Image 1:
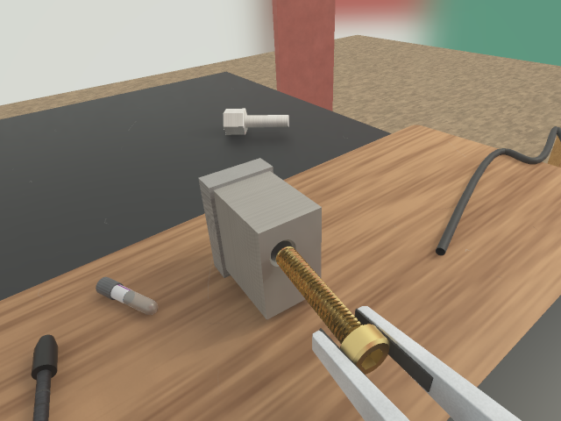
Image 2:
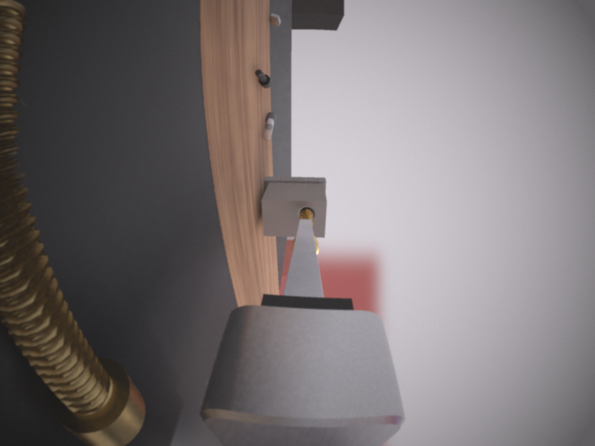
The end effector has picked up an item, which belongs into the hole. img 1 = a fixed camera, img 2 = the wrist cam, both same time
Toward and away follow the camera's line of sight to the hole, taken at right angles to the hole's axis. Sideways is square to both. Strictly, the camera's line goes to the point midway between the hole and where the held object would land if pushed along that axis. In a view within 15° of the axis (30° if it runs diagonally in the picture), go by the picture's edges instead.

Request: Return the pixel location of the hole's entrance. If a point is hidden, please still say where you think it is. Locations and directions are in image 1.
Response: (283, 253)
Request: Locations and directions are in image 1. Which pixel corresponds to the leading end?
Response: (285, 255)
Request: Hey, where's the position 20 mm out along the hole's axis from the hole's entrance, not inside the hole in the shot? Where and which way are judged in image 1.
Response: (305, 274)
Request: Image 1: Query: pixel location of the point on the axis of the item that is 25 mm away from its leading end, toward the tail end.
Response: (310, 285)
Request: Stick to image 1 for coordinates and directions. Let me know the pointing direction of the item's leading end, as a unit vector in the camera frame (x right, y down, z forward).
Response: [-0.45, -0.46, 0.76]
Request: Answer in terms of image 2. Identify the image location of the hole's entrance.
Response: (306, 214)
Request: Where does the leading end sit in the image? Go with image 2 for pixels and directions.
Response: (306, 215)
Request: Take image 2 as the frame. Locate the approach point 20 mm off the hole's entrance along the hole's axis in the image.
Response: (306, 223)
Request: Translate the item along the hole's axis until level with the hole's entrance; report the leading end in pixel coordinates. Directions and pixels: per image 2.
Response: (306, 214)
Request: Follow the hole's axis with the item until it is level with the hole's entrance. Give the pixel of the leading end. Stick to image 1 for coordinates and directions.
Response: (283, 253)
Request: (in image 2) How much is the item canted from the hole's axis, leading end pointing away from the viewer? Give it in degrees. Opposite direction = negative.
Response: 5
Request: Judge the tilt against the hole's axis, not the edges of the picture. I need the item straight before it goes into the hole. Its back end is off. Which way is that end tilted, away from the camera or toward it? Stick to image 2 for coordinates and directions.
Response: Toward the camera.
